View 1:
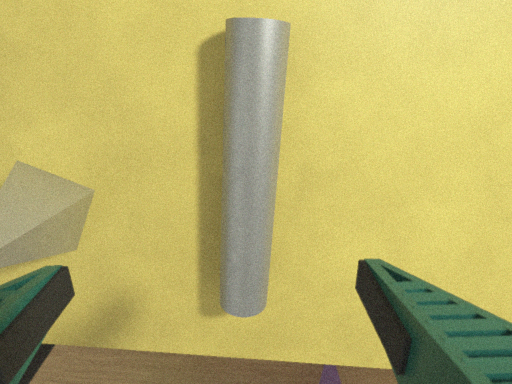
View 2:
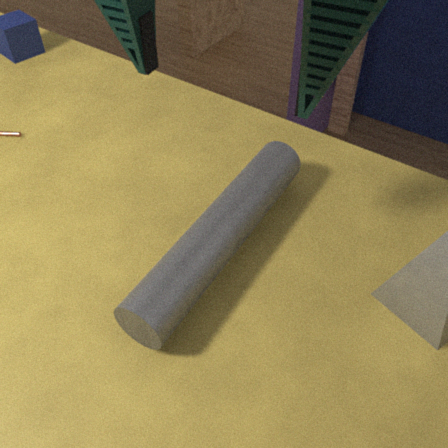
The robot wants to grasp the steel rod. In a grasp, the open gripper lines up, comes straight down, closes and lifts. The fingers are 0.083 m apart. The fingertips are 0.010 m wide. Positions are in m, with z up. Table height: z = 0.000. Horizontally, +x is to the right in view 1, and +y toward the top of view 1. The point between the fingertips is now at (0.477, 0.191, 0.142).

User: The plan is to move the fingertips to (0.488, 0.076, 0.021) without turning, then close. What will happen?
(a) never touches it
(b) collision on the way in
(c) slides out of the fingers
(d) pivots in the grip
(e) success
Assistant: c

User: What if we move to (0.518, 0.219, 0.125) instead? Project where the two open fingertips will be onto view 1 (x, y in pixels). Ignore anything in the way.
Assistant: (214, 167) and (478, 163)

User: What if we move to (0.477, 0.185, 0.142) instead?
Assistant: (76, 296) and (354, 290)
